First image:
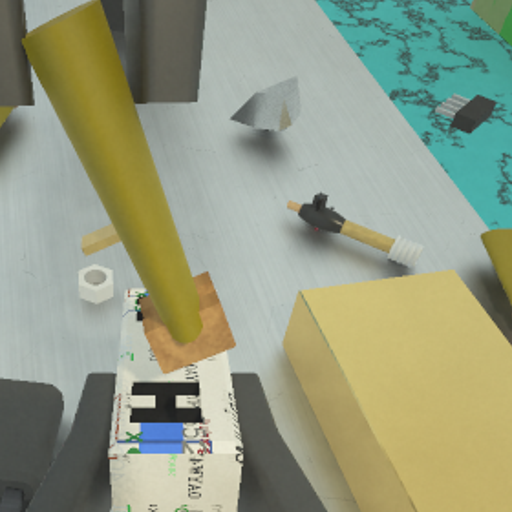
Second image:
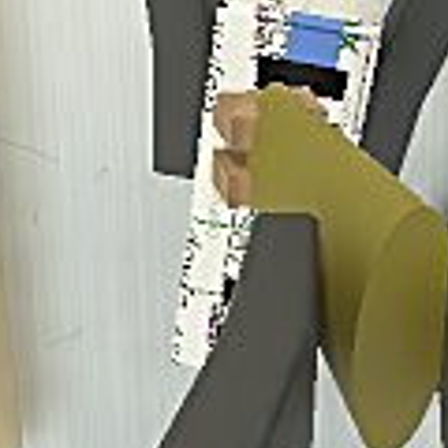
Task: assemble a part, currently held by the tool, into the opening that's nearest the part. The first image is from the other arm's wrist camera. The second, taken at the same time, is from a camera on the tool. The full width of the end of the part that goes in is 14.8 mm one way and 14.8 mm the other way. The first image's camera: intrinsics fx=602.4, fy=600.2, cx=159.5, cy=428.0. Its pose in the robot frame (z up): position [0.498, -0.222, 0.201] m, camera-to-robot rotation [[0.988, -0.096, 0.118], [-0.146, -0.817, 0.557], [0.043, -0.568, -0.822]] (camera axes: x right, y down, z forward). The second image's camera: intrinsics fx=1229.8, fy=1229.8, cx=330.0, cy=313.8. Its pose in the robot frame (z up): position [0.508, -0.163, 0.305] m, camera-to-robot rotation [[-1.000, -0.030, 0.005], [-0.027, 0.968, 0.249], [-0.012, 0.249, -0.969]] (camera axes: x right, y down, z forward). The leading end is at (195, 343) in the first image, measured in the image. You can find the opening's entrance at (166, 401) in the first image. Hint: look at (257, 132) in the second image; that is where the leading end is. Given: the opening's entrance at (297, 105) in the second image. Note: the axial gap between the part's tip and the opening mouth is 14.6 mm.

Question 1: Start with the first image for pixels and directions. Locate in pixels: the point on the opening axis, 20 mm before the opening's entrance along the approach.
(166, 318)
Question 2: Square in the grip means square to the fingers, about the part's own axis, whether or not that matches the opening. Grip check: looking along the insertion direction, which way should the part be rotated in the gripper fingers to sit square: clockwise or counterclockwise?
Counterclockwise
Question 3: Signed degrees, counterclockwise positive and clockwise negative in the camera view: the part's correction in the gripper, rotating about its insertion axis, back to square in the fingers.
4°
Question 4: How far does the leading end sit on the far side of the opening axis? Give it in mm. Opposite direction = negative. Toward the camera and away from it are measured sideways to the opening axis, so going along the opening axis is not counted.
0
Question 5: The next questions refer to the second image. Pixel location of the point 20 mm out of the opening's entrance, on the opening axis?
(291, 153)
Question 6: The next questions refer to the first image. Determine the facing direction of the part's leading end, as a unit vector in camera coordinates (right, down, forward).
[0.37, 0.73, 0.58]
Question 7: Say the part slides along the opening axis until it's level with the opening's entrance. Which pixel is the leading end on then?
(192, 402)
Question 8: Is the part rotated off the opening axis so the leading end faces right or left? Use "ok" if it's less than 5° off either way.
right
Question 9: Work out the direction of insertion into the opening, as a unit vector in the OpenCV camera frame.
[0.00, 0.78, 0.63]
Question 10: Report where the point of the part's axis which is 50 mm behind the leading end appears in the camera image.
(84, 77)
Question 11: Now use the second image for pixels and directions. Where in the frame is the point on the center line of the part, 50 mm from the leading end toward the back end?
(378, 304)
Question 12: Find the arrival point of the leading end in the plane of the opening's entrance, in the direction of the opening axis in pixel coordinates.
(263, 97)
